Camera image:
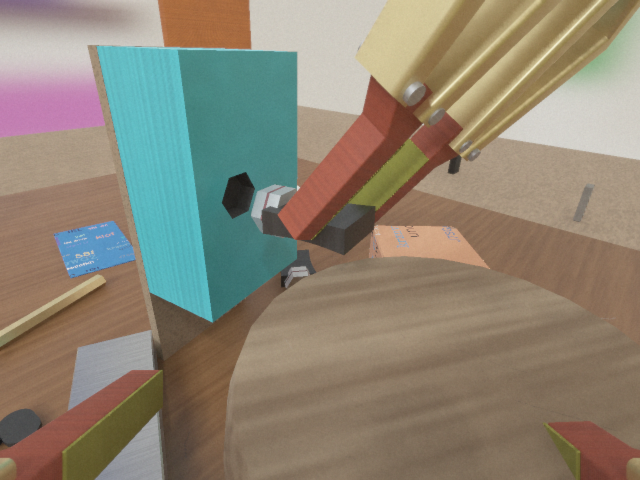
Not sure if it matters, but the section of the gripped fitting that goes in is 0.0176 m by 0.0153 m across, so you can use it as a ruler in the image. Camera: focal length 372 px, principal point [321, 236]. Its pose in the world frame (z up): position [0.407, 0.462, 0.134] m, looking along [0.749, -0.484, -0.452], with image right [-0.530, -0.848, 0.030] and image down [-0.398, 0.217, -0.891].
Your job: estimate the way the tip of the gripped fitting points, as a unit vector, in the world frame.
[0.89, 0.46, -0.04]
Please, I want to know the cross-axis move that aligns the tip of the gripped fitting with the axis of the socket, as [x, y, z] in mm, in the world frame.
[-0.1, 0.1, 2.2]
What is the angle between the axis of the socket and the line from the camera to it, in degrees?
50.2 degrees
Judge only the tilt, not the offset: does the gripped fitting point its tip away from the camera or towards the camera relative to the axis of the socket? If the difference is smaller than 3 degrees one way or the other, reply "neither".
neither
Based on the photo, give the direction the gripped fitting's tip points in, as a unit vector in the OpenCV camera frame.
[-0.86, -0.21, 0.46]
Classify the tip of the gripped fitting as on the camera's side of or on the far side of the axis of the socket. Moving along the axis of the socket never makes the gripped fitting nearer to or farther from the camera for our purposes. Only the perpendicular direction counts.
Far side
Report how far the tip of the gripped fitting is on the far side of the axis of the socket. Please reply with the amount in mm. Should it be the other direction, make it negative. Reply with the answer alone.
+1.1
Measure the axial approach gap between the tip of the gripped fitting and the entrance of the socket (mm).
12.2 mm
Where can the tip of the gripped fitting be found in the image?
[266, 208]
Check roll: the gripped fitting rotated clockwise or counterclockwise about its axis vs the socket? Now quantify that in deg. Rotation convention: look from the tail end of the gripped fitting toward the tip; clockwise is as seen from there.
Clockwise, 0.8 degrees
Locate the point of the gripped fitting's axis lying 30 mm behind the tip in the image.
[341, 224]
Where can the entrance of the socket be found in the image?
[239, 195]
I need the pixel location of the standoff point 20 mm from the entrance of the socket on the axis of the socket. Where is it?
[283, 207]
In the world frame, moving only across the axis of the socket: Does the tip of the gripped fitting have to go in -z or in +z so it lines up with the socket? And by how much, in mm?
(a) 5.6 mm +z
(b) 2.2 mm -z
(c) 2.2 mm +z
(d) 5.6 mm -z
c
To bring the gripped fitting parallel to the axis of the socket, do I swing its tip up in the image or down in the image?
Up
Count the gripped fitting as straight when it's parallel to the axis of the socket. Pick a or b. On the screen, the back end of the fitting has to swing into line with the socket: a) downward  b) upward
a
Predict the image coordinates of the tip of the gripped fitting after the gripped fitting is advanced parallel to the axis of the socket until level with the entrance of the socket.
[239, 200]
